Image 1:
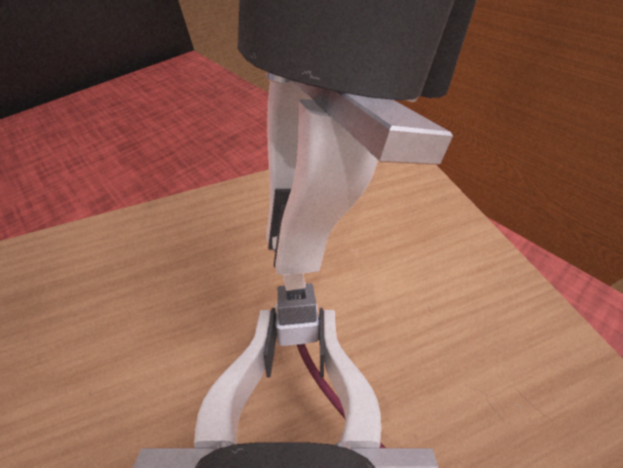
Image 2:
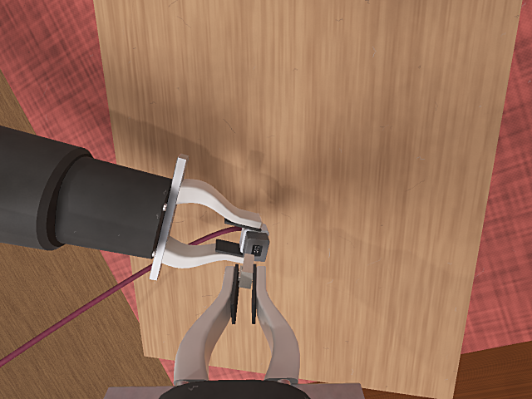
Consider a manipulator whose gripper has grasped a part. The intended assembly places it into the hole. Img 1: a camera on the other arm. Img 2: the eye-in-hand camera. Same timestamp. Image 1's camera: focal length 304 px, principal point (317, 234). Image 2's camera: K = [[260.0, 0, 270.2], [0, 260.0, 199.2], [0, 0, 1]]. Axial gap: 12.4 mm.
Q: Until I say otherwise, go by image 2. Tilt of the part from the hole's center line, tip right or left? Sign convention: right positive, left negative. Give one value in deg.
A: 7
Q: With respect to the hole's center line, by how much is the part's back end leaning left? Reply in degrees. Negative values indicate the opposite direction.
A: 7
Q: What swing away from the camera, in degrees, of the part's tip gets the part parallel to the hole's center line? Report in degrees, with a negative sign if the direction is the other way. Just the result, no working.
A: -10
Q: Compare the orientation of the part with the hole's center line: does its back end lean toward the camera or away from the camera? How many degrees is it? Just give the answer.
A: toward, 10 degrees
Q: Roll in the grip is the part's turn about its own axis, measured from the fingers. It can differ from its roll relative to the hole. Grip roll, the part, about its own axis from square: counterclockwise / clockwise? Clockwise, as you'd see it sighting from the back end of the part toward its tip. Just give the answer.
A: clockwise
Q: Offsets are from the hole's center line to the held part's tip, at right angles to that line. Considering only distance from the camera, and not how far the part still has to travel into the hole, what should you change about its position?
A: Move it farther from the camera
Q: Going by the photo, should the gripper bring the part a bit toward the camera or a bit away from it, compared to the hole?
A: A bit away from the camera, 2.9 mm.
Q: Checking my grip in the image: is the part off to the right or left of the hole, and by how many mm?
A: Left, 6.7 mm
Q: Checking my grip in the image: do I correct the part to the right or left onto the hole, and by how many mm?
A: Right, 6.7 mm
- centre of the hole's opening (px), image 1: (296, 294)
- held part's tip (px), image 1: (295, 283)
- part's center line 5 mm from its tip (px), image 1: (293, 276)
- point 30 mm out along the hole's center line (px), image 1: (293, 241)
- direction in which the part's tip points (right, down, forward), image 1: [0.10, 0.75, 0.66]
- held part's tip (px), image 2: (248, 259)
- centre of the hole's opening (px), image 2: (256, 250)
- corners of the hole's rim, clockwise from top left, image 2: (253, 244), (263, 245), (260, 256), (250, 255)
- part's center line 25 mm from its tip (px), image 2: (246, 279)
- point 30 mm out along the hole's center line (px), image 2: (263, 277)
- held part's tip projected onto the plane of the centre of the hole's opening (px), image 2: (246, 249)
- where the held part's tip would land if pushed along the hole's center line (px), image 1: (296, 305)
